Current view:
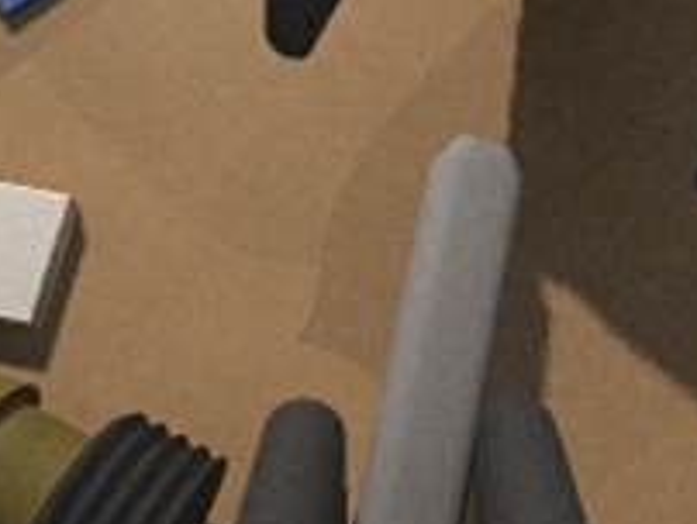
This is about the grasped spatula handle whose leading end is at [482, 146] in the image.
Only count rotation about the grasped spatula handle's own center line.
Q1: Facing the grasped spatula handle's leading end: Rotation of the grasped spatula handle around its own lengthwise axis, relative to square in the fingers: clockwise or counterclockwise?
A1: counterclockwise

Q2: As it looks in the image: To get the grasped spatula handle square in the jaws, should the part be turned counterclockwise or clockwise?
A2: counterclockwise
